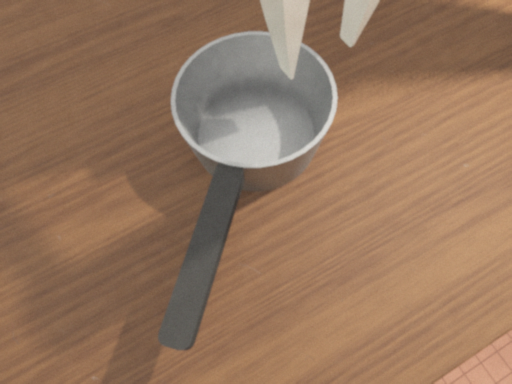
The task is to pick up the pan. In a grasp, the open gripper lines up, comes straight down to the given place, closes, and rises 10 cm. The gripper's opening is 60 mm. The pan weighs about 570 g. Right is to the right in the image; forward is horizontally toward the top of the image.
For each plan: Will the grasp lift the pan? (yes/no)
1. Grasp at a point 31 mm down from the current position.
yes
